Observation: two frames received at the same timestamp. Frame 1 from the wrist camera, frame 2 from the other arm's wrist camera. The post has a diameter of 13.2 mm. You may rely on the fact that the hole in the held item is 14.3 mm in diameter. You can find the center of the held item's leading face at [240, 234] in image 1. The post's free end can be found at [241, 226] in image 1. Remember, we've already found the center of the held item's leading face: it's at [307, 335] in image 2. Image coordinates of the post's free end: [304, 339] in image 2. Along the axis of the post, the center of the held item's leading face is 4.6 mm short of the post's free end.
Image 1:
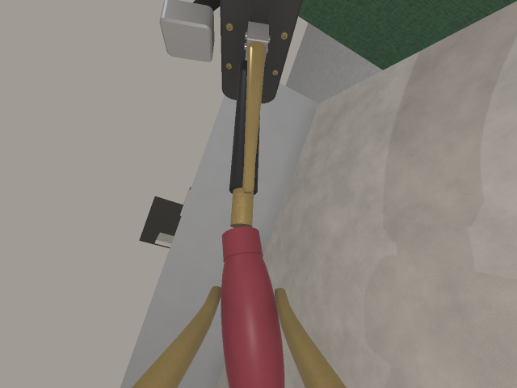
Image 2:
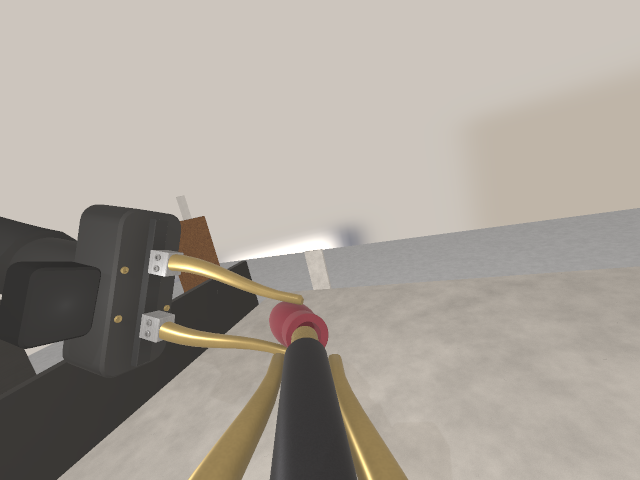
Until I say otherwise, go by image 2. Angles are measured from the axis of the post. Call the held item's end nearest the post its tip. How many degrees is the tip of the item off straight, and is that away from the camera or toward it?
7°, toward the camera
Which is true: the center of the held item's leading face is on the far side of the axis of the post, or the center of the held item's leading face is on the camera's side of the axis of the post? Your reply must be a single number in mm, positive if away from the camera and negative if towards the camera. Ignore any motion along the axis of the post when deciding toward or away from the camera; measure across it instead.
0
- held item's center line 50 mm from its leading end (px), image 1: [251, 330]
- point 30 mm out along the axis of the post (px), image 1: [238, 279]
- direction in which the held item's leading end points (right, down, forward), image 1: [-0.14, -0.84, 0.53]
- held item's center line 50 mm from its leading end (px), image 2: [290, 321]
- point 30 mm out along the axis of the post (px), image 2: [303, 321]
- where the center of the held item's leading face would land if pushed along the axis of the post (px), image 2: [308, 339]
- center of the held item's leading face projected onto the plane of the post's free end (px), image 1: [241, 227]
